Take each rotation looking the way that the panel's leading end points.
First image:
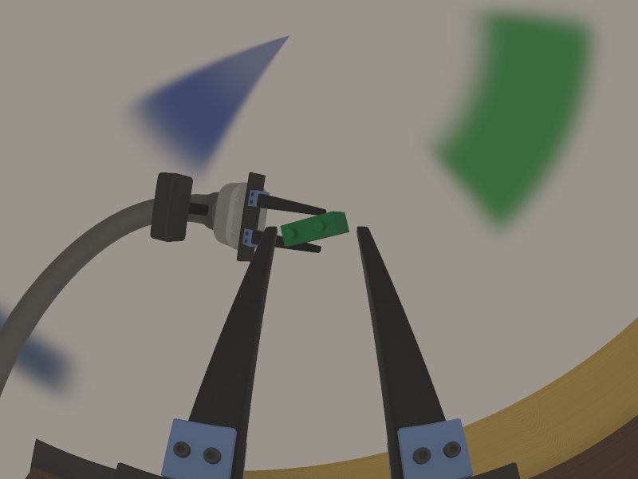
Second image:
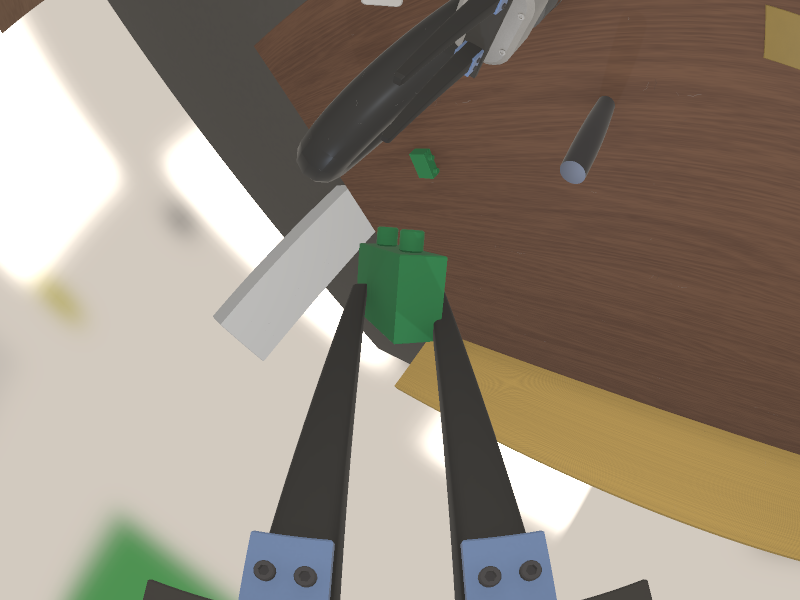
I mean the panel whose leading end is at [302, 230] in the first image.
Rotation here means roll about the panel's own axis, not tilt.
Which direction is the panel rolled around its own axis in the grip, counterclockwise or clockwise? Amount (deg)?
22° clockwise
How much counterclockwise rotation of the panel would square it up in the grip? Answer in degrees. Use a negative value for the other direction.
22
